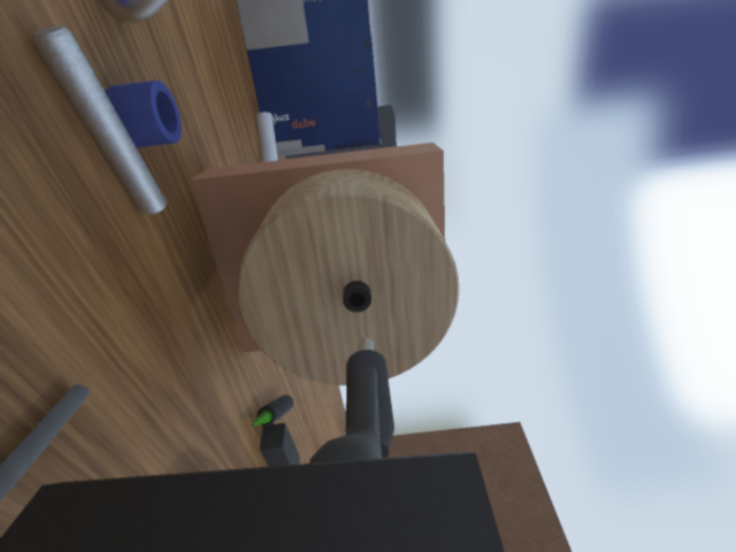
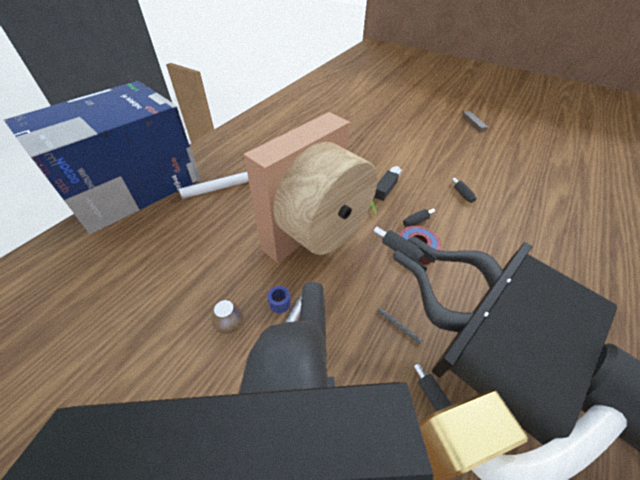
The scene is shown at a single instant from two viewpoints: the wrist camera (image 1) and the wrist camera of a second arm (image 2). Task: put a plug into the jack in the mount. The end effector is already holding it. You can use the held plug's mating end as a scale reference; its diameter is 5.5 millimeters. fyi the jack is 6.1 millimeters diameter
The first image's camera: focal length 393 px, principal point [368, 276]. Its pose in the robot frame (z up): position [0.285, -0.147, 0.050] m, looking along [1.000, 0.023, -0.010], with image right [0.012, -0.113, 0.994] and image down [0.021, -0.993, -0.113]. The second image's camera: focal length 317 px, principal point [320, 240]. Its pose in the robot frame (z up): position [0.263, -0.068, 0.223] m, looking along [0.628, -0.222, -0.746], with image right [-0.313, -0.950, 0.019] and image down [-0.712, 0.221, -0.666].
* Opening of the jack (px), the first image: [357, 300]
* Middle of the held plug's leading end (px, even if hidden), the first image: [365, 343]
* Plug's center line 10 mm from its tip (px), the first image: [366, 363]
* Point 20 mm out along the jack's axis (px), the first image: [358, 330]
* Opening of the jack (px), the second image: [347, 213]
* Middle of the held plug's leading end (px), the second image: [374, 229]
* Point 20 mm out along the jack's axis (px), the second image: [366, 226]
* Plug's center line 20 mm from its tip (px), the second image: [396, 242]
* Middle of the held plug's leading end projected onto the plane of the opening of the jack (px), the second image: [347, 211]
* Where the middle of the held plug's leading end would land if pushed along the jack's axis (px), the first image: [362, 299]
